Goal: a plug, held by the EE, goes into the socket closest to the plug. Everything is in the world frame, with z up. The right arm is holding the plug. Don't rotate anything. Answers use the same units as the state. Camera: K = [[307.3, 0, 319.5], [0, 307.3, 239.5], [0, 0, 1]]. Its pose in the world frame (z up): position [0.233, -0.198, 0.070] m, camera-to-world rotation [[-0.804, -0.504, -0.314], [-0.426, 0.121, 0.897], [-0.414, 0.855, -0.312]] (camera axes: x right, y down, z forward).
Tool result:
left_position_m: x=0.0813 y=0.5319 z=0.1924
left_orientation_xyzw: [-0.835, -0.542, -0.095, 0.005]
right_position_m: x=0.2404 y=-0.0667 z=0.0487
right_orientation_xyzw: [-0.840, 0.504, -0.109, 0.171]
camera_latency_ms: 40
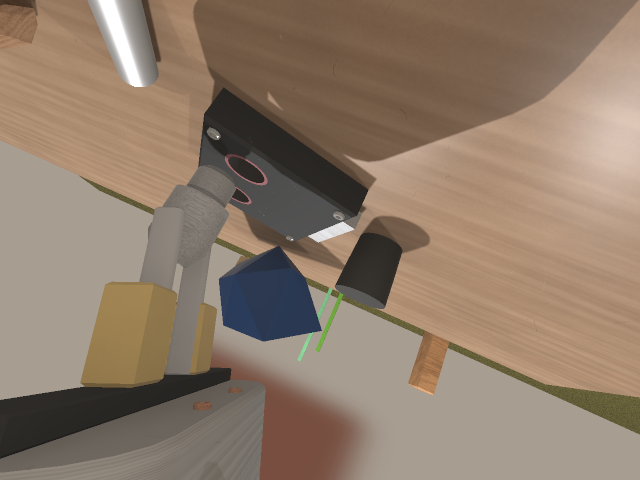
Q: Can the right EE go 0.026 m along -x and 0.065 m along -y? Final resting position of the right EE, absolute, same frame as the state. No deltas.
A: x=0.2144 y=-0.1317 z=0.0487
